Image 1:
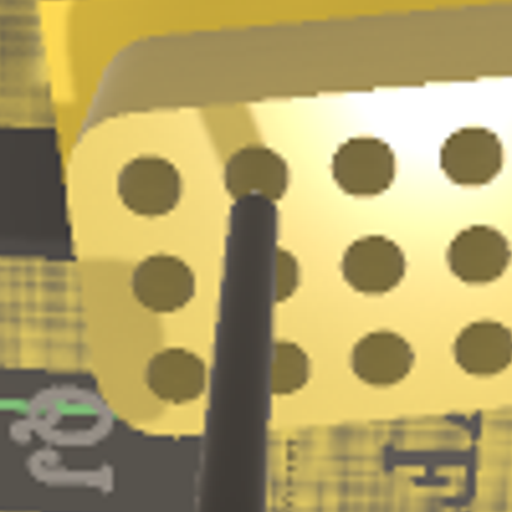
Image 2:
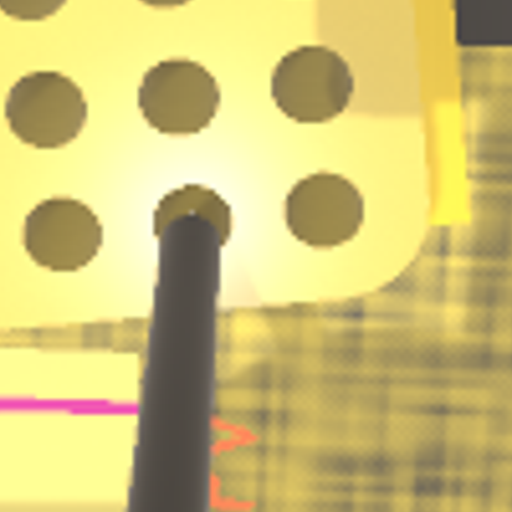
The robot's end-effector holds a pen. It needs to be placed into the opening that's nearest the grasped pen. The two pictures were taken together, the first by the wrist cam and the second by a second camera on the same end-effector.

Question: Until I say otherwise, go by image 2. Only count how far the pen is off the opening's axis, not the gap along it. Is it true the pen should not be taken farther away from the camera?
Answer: No
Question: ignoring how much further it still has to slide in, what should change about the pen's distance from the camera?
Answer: make it farther
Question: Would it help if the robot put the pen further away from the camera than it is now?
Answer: Yes
